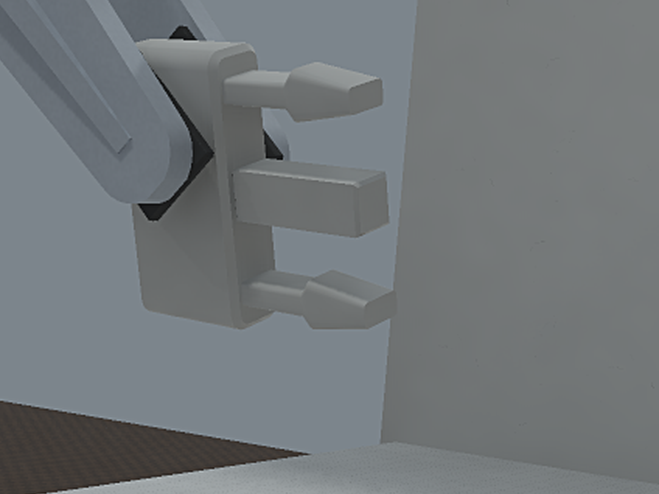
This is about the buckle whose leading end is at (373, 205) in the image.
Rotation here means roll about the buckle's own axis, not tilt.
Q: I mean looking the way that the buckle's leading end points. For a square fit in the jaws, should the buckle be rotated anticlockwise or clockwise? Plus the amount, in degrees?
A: 15° anticlockwise
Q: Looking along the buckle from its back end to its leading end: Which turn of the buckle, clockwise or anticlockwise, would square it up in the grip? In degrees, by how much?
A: 15° anticlockwise
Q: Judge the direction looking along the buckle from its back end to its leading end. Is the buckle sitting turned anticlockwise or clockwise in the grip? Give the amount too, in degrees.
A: 15° clockwise
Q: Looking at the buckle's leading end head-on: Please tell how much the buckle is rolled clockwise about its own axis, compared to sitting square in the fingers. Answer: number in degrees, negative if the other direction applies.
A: -15
